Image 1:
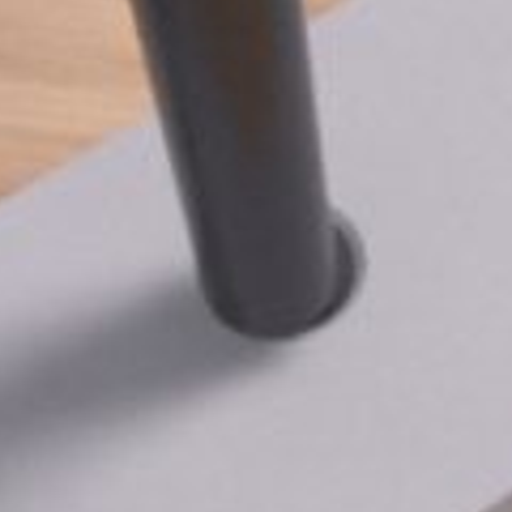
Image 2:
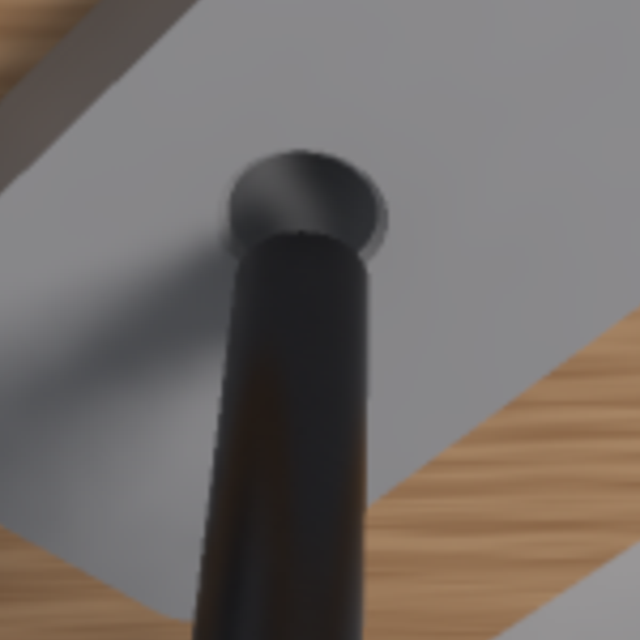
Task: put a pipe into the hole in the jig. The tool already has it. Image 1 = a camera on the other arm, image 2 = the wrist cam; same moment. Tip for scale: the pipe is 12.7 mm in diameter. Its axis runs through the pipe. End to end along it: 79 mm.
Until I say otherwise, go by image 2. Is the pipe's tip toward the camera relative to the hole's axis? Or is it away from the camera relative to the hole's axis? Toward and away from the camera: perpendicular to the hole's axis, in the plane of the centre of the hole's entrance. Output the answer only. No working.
Away
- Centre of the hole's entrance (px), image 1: x=281, y=265
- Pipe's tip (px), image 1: x=269, y=276
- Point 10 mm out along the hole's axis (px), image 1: x=273, y=215
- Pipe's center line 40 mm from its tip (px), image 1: x=223, y=35
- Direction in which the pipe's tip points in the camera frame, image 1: [-0.02, 0.53, 0.85]
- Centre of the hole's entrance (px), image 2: x=302, y=219
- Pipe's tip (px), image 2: x=302, y=284
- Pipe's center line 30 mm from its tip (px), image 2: x=285, y=527
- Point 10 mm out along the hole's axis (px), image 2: x=297, y=287
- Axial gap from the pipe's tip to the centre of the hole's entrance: 5.0 mm
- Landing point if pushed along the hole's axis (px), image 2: x=304, y=250
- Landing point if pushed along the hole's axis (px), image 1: x=273, y=300
